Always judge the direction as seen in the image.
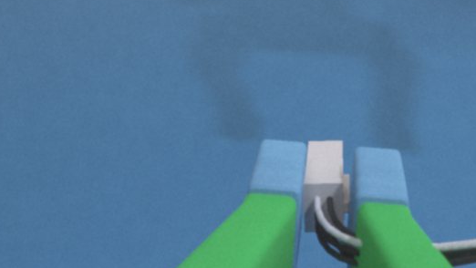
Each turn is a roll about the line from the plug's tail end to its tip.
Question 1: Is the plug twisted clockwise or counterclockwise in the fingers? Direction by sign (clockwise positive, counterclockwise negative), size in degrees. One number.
-6

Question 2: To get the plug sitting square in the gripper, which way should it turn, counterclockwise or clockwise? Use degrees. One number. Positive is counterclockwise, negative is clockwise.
-6

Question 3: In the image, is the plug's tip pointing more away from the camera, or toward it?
Away
